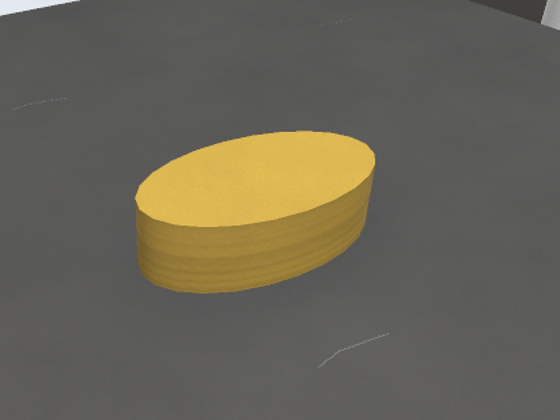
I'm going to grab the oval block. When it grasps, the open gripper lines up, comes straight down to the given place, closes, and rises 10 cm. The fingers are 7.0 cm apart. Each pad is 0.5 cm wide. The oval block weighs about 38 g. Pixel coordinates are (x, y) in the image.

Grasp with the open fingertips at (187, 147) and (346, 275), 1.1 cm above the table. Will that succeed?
Yes
